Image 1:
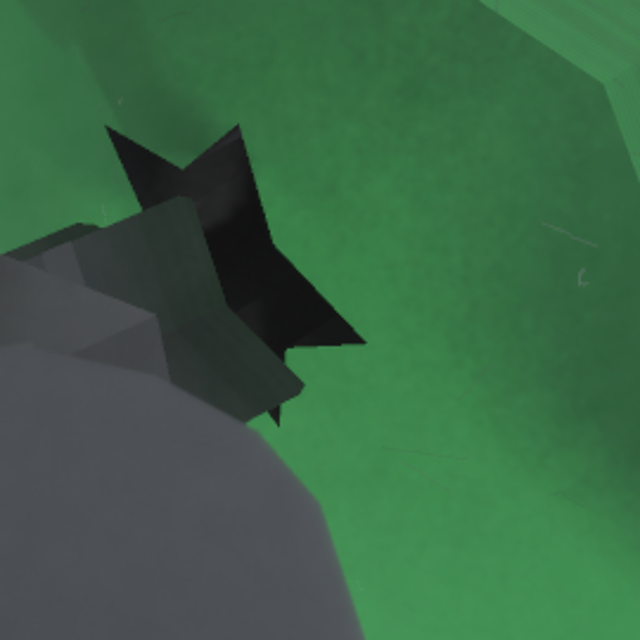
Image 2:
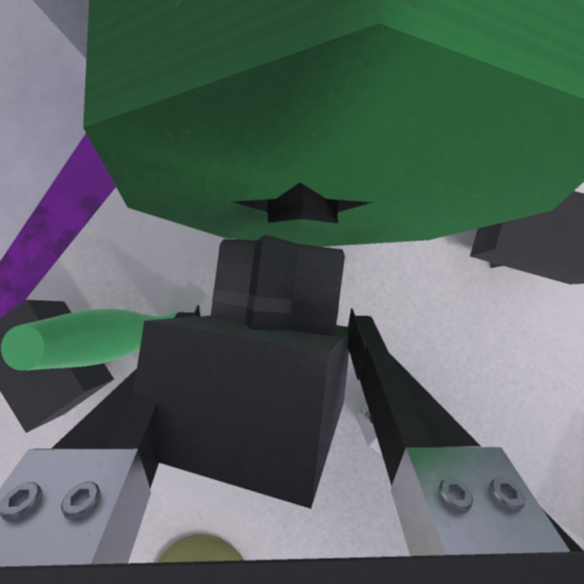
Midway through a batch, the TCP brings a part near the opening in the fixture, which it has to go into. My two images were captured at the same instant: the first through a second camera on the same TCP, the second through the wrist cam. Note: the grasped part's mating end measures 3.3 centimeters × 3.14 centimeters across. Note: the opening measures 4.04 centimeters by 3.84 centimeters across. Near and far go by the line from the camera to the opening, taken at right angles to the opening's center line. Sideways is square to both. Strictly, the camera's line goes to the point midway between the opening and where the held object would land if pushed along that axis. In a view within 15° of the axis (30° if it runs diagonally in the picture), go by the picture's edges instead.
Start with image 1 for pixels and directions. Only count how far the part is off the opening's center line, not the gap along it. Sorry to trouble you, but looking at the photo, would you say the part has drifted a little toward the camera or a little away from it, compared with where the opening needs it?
toward
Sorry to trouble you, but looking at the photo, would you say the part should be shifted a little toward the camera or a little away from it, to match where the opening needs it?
away
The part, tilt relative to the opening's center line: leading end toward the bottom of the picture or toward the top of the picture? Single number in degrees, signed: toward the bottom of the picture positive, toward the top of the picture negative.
6
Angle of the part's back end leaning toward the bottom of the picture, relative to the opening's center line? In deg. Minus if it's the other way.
-6
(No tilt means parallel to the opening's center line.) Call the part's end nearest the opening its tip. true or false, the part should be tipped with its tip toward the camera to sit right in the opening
true
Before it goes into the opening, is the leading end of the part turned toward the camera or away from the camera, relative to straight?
away
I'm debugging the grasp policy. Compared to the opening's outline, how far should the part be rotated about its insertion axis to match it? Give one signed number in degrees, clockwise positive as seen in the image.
12°
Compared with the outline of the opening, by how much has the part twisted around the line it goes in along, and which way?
Anticlockwise, 12°.
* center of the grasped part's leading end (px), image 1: x=187, y=337
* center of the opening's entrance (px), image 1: x=218, y=264
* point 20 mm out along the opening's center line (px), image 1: x=76, y=350
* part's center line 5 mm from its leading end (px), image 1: x=147, y=356
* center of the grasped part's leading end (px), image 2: x=285, y=247
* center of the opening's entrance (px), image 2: x=301, y=208
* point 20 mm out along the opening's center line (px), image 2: x=300, y=274
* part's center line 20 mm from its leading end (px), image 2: x=276, y=321
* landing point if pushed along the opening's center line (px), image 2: x=286, y=196
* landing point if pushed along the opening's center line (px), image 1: x=288, y=274
